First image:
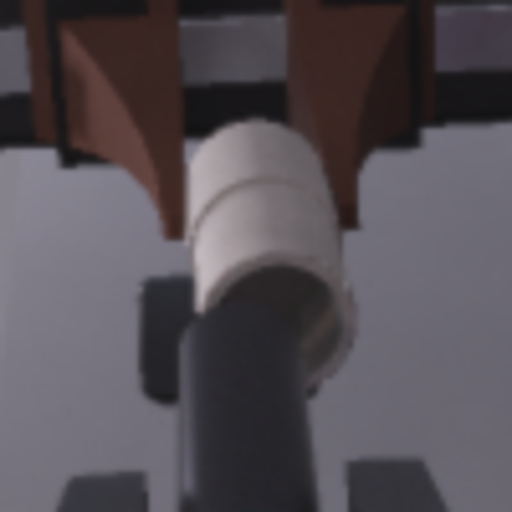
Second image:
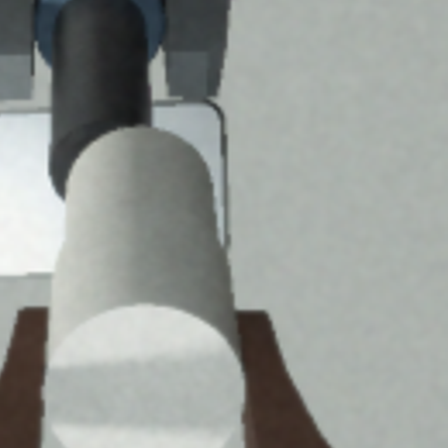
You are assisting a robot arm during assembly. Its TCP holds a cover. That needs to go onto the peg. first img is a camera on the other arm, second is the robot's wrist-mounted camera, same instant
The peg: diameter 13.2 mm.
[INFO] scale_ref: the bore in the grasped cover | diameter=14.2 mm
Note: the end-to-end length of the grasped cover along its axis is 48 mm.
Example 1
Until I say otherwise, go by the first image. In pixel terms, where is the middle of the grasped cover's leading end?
x=278, y=325

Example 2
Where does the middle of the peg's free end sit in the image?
x=240, y=350

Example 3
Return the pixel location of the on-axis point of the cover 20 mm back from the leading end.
x=268, y=261

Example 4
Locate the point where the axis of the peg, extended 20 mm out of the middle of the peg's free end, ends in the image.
x=236, y=264

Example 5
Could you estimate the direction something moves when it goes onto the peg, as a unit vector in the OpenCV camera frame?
[0.06, 0.50, -0.86]

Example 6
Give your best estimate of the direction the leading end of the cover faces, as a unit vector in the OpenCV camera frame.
[0.08, 0.40, -0.91]

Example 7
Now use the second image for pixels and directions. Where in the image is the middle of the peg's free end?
x=102, y=174

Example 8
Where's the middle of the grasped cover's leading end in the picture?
x=139, y=194

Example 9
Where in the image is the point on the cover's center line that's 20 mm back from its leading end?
x=140, y=266

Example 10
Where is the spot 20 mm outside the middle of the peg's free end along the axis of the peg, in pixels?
x=104, y=260

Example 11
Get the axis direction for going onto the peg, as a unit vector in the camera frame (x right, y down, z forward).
[0.08, -0.59, 0.80]

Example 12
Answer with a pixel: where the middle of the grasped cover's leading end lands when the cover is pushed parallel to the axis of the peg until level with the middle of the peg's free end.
x=138, y=173

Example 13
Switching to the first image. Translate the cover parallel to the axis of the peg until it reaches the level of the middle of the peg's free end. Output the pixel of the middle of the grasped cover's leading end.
x=280, y=348

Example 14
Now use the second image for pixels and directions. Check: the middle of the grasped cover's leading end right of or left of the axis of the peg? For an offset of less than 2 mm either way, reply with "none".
right

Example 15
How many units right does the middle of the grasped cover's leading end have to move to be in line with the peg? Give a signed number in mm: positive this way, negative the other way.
-4.3

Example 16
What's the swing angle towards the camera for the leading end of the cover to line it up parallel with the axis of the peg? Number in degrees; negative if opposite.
6

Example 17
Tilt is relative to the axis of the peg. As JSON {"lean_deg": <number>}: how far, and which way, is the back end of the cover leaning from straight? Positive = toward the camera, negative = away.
{"lean_deg": 6}

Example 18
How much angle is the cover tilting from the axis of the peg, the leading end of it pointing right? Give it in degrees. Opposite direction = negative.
1

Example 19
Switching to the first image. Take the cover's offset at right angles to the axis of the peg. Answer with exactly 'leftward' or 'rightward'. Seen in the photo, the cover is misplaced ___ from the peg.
rightward

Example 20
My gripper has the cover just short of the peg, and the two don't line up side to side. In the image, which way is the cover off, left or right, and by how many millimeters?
Right, 4.3 mm
